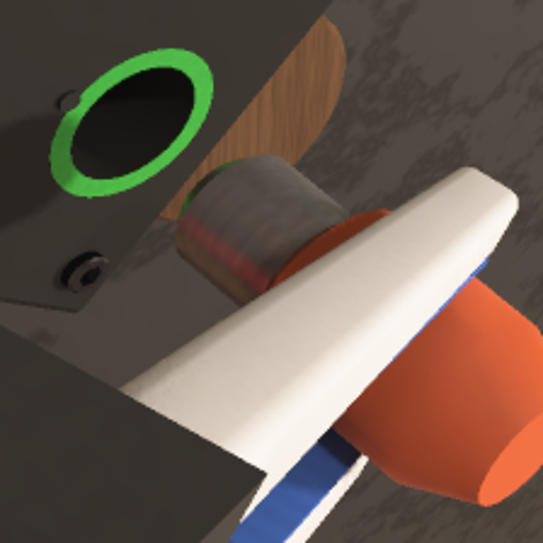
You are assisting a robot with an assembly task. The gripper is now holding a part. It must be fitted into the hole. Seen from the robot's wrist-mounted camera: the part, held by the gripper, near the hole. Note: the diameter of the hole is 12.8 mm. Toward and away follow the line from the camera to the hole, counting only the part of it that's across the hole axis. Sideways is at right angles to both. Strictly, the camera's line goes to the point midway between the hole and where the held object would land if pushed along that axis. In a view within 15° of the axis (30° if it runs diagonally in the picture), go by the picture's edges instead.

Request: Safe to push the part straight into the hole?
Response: Yes. It's lined up and straight, so slide it straight in.
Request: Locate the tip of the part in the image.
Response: [220, 197]
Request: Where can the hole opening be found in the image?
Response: [134, 123]
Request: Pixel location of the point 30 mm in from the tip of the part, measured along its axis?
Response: [461, 398]
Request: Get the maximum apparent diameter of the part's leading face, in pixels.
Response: 99 px
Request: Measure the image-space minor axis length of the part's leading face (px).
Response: 50 px
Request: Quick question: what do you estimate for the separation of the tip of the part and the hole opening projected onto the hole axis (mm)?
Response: 11.5 mm
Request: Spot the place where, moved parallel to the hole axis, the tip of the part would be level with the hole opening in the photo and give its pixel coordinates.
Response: [133, 124]
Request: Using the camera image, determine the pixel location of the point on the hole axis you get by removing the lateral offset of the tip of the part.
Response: [221, 196]
